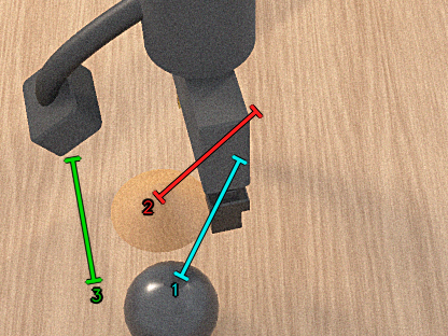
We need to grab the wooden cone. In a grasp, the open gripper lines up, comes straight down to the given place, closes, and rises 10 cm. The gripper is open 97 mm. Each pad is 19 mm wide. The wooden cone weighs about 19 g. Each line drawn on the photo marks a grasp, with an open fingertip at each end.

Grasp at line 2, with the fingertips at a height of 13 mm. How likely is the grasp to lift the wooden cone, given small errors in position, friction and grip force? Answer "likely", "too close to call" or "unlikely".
unlikely
